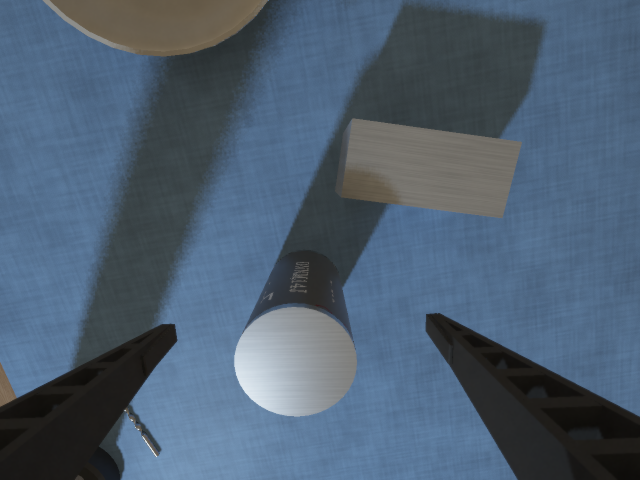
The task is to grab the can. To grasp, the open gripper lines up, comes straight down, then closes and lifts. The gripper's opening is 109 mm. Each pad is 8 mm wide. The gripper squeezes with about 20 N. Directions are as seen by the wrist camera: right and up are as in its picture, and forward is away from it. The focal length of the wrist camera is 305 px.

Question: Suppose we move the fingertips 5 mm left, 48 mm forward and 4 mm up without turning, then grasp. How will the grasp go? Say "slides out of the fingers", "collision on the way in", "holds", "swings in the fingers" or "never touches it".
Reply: slides out of the fingers
